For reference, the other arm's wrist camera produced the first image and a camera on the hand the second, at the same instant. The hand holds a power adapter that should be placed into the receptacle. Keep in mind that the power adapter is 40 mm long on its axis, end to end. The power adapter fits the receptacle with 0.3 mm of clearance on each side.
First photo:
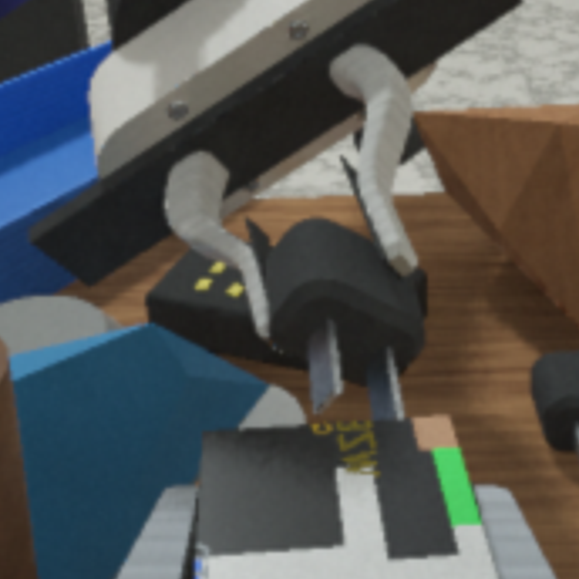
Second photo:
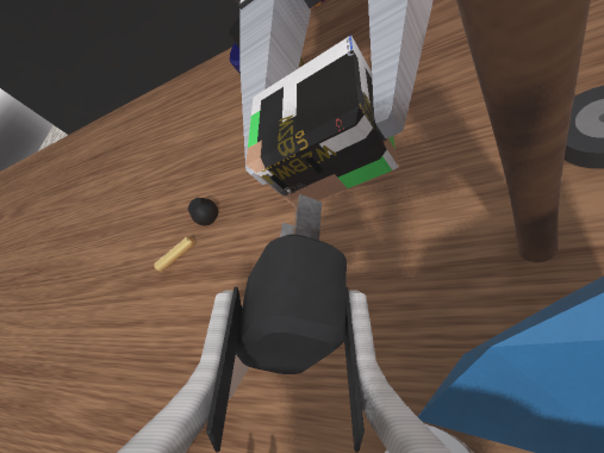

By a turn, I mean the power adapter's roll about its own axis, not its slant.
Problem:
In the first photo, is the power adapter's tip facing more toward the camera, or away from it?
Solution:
Toward
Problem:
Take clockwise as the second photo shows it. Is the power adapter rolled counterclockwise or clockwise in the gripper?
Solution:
Clockwise
